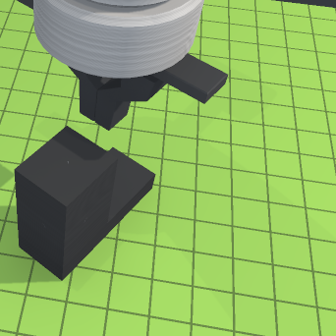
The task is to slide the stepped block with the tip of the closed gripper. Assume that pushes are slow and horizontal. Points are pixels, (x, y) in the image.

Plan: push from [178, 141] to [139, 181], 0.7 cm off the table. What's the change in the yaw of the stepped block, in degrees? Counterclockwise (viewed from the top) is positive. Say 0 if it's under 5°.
0
